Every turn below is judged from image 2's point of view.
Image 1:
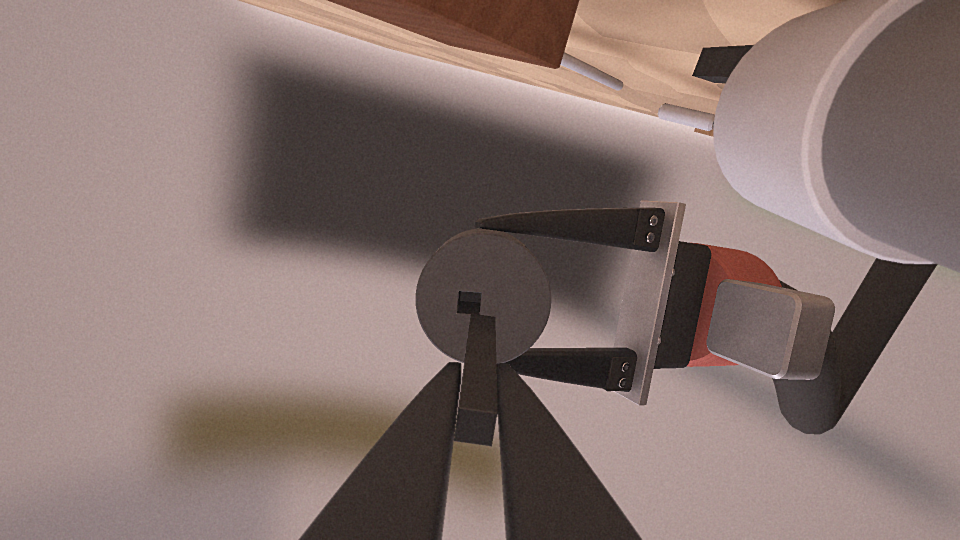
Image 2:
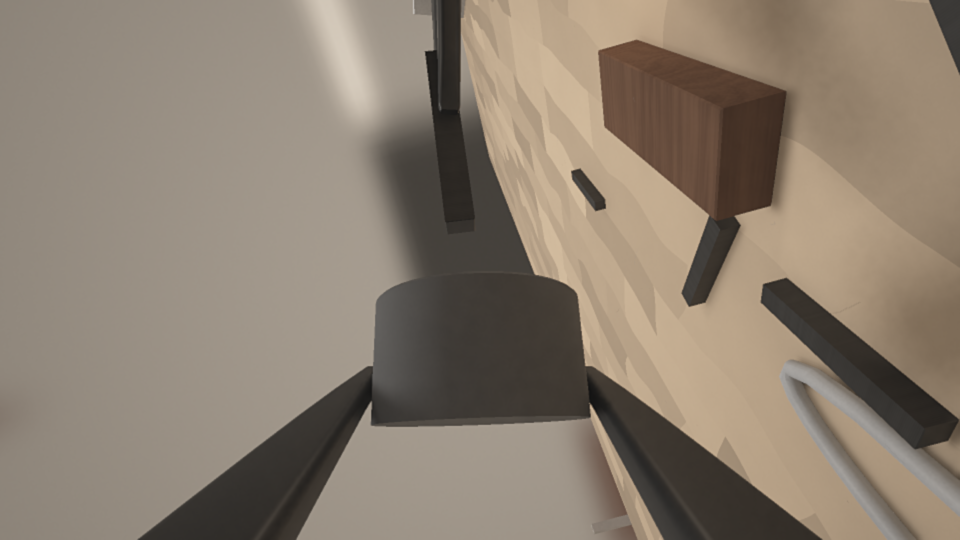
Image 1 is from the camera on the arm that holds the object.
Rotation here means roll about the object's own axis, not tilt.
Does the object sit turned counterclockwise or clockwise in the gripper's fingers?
counterclockwise
